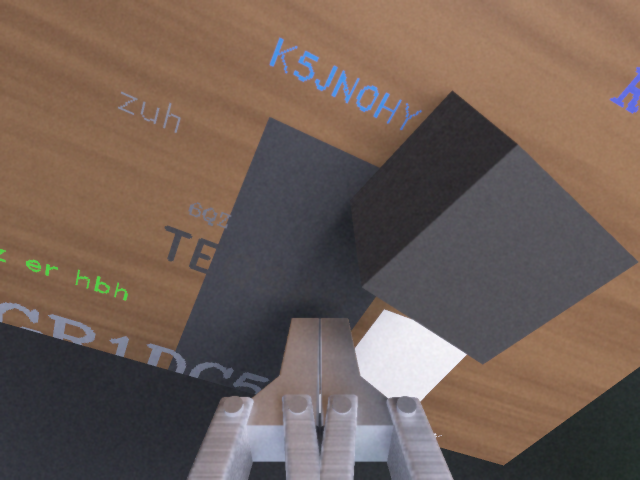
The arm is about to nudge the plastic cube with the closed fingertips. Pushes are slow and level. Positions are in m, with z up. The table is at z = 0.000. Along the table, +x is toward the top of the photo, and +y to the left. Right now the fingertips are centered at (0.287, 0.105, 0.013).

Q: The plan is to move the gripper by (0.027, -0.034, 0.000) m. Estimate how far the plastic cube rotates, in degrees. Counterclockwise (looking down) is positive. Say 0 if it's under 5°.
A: 37
